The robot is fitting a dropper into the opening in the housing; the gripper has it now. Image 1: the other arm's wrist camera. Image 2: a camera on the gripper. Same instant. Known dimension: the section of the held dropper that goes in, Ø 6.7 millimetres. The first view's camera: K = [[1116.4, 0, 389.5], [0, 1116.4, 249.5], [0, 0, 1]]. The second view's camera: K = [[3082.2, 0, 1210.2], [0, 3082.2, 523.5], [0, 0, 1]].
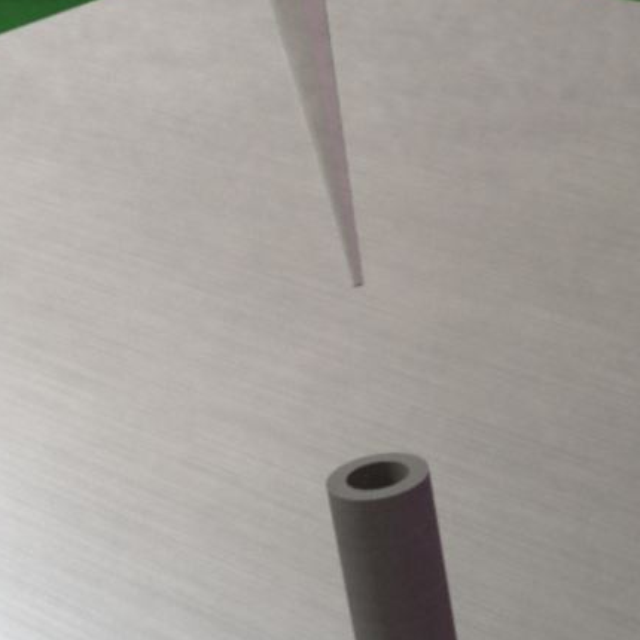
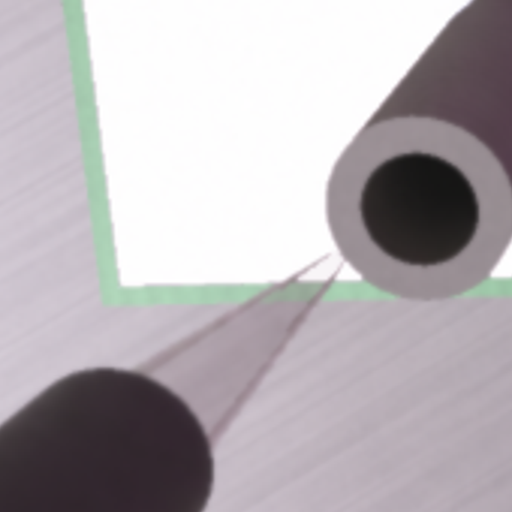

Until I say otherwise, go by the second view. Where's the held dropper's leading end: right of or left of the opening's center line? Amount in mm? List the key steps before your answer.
Leading end at (333, 262), opening at (419, 209)
Gap along the axis ≈ 23.4 mm
Pushed straight in, it lands at (398, 171)
Its miss has a component of 17.5 px left
Scale that way ≈ 15.12 px/mm
Offset = 17.5 / 15.12 = 1.2 mm
Answer: Left, 1.2 mm

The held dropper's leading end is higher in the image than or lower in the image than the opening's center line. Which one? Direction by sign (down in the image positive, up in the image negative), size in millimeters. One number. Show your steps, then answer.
Leading end at (333, 262), opening at (419, 209)
Gap along the axis ≈ 23.4 mm
Pushed straight in, it lands at (398, 171)
Its miss has a component of 38.7 px up in the image
Scale that way ≈ 14.59 px/mm
Offset = 38.7 / 14.59 = 2.7 mm
Answer: -2.7

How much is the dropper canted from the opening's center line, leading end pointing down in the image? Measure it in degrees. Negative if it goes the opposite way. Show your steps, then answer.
Leading end at (333, 262)
30 mm back along its center line: (169, 411)
If it were straight, that would be at (222, 415)
The difference has a component of 4.4 px up in the image
At about 18.87 px/mm, that's 4.4 / 18.87 = 0.2 mm
Its rear end leans asin(0.2 / 30) = 0° that way
Answer: 0

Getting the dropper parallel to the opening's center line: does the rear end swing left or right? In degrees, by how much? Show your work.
Leading end at (333, 262)
30 mm back along its center line: (169, 411)
If it were straight, that would be at (222, 415)
The difference has a component of 52.8 px left
At about 20.1 px/mm, that's 52.8 / 20.1 = 2.6 mm
Its rear end leans asin(2.6 / 30) = 5° that way, so its leading end points right
Answer: Right, 5 deg
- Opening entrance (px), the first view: (377, 475)
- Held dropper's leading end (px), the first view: (358, 285)
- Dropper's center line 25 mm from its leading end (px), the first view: (313, 77)
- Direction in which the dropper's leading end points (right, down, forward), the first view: [0.20, 0.97, 0.15]
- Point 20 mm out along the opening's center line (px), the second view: (367, 289)
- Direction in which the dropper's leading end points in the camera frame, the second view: [0.01, -0.33, 0.94]
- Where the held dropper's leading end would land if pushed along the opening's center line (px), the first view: (389, 464)

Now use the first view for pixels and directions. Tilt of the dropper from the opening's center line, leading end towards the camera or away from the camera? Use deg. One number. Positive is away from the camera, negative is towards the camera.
-5

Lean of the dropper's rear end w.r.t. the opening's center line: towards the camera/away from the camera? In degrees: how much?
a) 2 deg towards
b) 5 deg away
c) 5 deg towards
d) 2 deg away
b

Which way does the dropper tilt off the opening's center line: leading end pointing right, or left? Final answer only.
Right

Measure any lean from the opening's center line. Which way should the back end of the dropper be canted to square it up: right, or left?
It should be canted right.
